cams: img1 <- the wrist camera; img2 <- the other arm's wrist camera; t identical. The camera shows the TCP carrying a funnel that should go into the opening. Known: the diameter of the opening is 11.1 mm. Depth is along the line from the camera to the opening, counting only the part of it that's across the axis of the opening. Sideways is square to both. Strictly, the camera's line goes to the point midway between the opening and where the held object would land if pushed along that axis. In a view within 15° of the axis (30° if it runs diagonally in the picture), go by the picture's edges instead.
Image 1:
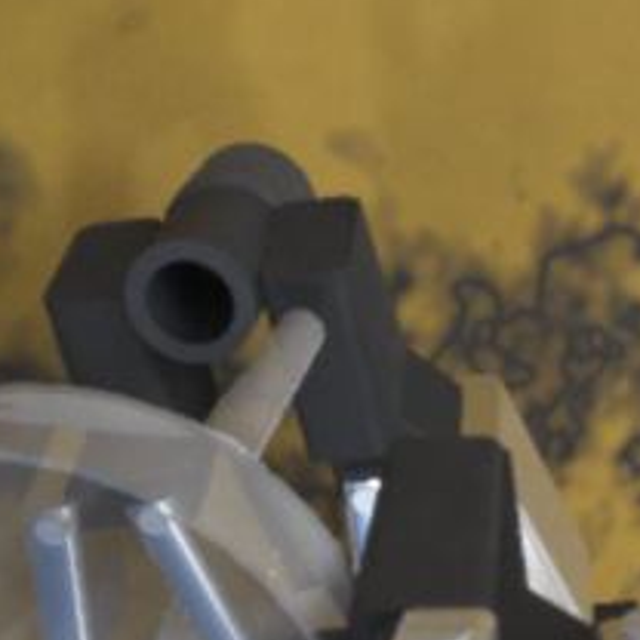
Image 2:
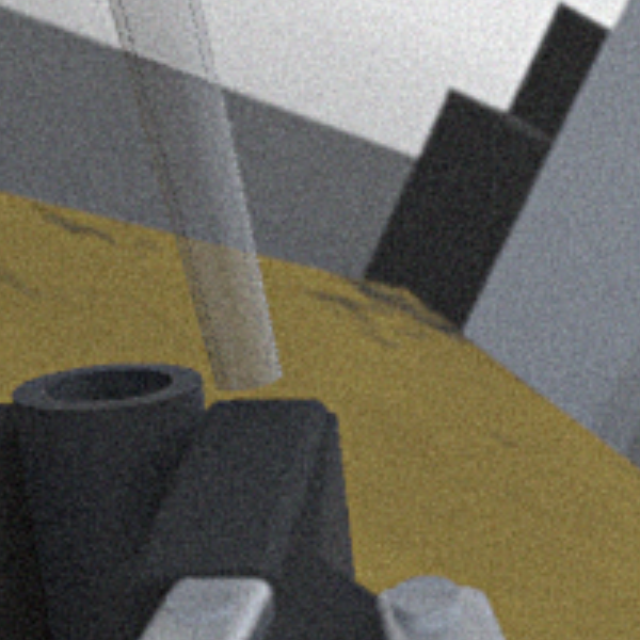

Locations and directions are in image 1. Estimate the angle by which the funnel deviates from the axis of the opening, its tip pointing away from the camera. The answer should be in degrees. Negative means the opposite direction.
-7
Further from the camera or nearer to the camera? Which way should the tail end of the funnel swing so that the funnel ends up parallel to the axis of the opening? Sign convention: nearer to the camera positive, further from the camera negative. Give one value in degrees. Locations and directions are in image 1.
+7
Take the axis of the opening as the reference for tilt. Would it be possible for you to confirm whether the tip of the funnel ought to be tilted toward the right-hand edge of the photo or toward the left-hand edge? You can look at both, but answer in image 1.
It ought to be tilted toward the left-hand edge.
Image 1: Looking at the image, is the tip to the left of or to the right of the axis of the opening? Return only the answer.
Right
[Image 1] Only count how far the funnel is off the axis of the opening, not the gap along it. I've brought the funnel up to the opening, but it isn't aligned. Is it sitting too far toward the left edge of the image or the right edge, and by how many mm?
The right edge, 13 mm
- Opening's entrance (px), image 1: (190, 303)
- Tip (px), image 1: (302, 329)
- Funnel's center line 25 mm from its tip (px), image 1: (240, 427)
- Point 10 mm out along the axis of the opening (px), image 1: (170, 332)
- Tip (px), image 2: (249, 380)
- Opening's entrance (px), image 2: (108, 384)
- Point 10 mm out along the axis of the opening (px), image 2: (92, 271)
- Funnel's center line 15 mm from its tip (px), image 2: (205, 202)
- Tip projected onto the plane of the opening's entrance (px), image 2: (250, 395)
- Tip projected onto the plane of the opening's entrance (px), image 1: (304, 325)
